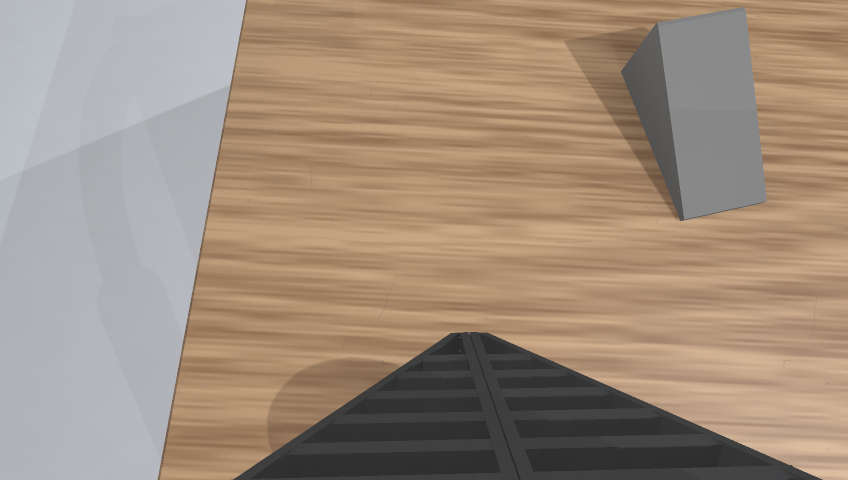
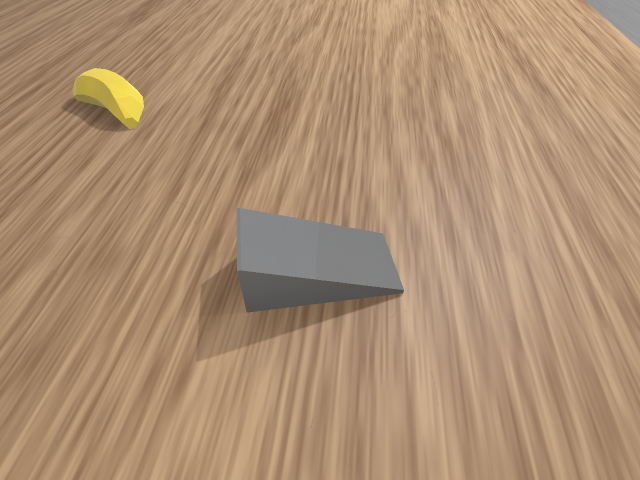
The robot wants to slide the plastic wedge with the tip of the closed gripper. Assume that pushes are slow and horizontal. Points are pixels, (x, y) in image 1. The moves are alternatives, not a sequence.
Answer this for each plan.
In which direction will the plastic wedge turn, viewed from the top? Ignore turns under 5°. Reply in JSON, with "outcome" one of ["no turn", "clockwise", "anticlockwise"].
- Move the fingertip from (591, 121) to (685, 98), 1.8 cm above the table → {"outcome": "no turn"}
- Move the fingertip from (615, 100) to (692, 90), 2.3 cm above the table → {"outcome": "no turn"}
